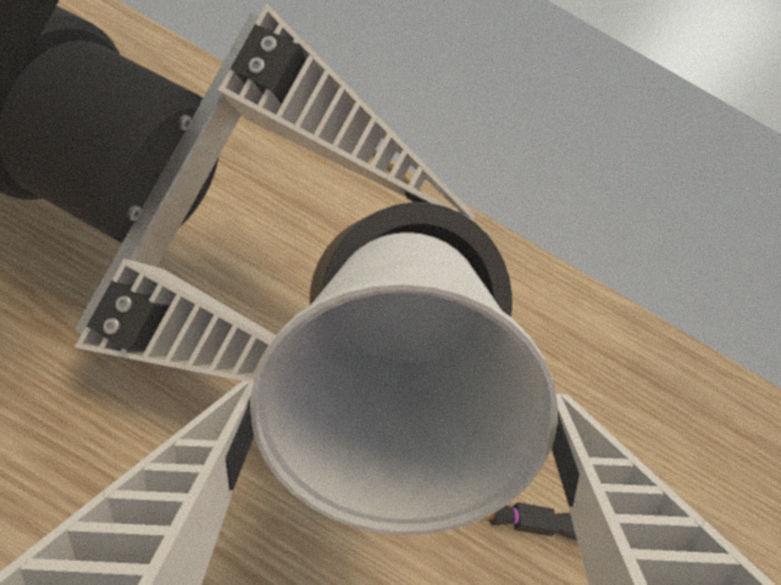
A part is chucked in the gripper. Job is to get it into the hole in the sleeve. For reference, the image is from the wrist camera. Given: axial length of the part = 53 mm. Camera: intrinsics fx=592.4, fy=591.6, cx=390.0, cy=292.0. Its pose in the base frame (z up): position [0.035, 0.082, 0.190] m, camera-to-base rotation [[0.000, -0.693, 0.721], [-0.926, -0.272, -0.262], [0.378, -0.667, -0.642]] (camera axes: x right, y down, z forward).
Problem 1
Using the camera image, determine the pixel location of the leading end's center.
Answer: x=407, y=302

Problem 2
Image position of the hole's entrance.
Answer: x=421, y=302

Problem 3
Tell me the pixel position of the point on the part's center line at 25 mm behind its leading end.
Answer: x=405, y=349

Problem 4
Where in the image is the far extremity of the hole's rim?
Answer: x=493, y=309

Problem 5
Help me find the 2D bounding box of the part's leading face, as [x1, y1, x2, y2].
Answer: [334, 233, 480, 364]

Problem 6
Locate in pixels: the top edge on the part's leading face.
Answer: x=413, y=233

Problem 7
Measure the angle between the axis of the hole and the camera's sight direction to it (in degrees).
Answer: 18.7

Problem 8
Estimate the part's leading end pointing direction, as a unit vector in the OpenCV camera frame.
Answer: [0.04, -0.43, 0.90]

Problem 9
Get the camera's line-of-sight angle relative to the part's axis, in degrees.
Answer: 26.4

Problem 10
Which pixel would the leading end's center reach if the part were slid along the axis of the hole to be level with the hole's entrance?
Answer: x=393, y=301

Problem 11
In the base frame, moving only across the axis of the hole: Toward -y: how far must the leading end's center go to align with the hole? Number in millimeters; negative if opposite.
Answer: 8.5

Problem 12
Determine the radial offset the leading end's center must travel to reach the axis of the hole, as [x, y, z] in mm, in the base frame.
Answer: [1.3, -8.5, 1.3]

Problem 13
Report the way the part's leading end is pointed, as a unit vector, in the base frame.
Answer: [0.95, -0.16, -0.28]

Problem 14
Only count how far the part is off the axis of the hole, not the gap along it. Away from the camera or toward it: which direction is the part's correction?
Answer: Away from the camera.

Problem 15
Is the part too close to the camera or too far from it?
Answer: Too close

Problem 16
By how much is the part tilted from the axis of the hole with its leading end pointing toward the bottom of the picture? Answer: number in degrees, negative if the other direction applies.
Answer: -26.3

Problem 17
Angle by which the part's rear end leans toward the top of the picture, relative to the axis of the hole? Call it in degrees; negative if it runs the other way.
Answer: -26.3

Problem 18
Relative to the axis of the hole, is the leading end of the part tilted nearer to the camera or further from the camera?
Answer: Further

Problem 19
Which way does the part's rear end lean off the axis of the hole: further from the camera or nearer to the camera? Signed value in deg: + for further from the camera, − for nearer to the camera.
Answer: -16.0

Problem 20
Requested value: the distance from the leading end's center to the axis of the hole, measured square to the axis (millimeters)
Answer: 8.7
